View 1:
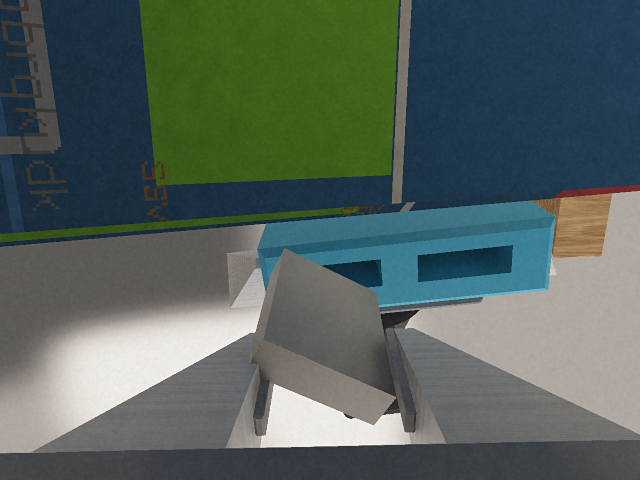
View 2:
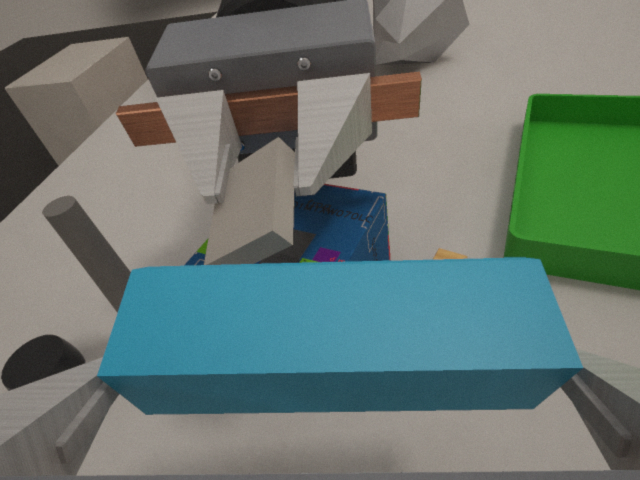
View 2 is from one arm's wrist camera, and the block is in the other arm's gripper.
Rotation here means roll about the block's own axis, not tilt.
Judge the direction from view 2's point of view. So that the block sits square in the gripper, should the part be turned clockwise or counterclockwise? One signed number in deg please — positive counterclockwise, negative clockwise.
-30
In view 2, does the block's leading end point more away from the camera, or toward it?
Toward
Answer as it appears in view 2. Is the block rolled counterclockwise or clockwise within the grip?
Counterclockwise
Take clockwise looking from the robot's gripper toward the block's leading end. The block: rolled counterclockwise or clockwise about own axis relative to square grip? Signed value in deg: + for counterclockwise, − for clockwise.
-30
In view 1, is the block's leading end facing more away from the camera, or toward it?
Away
